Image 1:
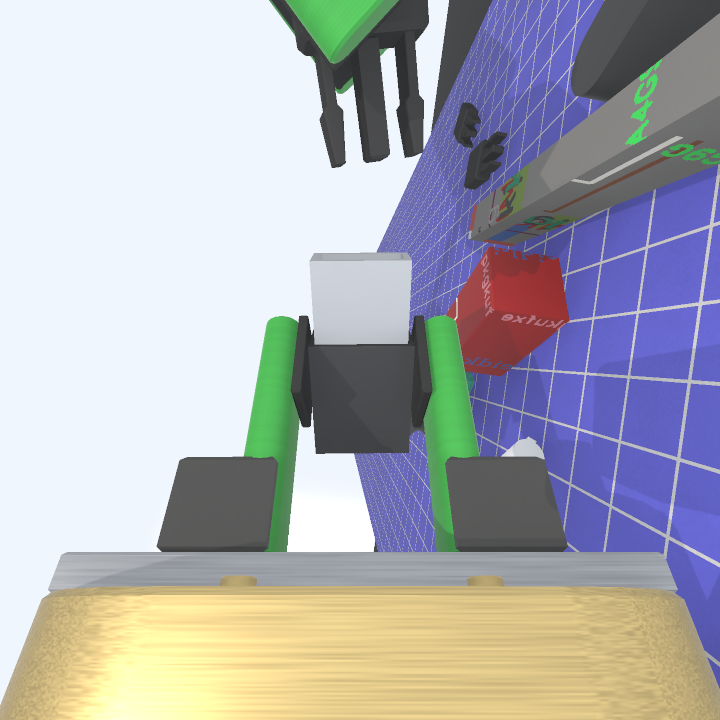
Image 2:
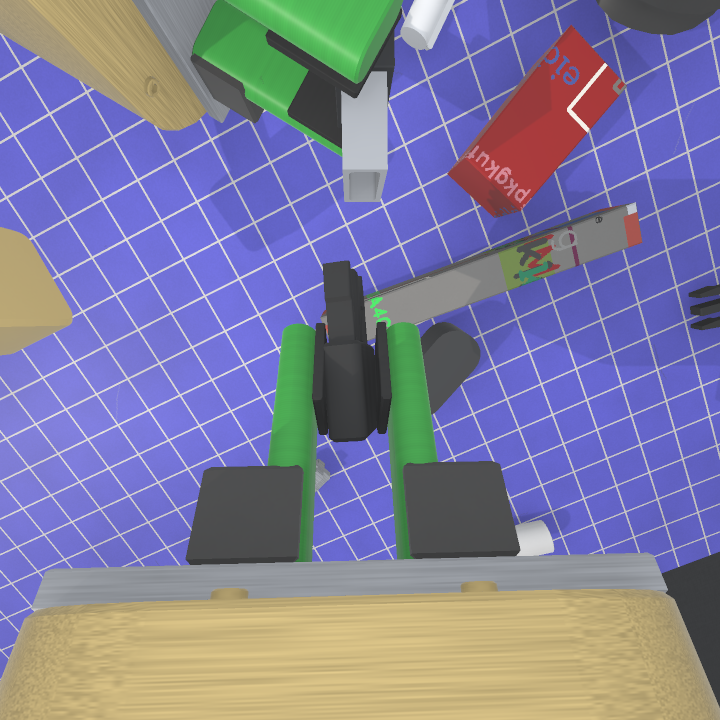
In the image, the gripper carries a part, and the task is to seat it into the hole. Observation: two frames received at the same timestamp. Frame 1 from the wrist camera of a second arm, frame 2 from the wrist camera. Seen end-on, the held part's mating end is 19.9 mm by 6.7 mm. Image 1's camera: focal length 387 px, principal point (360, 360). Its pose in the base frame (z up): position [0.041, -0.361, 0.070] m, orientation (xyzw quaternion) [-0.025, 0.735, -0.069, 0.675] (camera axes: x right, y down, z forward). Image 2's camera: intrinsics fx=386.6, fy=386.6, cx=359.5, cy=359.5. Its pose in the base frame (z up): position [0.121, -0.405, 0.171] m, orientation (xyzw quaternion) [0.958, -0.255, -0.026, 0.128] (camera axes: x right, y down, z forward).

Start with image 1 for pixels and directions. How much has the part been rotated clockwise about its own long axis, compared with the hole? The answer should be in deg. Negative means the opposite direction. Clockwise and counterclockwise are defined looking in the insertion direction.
-12

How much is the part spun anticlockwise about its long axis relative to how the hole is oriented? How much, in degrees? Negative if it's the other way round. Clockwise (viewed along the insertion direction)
12

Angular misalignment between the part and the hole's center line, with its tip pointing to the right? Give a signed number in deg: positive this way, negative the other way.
8

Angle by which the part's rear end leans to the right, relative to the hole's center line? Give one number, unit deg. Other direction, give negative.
-8

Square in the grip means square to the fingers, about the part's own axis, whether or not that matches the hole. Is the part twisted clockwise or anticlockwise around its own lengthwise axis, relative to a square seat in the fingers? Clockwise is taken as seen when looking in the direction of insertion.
Anticlockwise

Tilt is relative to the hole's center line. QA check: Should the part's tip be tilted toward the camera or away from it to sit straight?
The tip should be tilted 4° away from the camera.

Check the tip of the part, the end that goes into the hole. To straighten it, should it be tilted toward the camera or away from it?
Away from it

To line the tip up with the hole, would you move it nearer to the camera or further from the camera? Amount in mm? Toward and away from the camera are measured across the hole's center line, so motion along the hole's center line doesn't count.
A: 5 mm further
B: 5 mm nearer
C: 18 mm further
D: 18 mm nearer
A
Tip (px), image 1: (376, 160)
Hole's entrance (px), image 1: (360, 256)
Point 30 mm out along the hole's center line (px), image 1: (359, 107)
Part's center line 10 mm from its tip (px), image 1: (369, 103)
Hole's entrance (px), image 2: (363, 187)
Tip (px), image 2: (343, 271)
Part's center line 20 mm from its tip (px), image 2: (349, 345)
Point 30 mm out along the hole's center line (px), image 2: (364, 307)
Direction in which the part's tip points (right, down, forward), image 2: [-0.08, -1.00, 0.04]
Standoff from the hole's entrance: 20 mm
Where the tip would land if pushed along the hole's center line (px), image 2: (342, 192)
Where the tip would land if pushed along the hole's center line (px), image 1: (375, 260)

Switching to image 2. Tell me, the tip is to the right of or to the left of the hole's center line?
Left
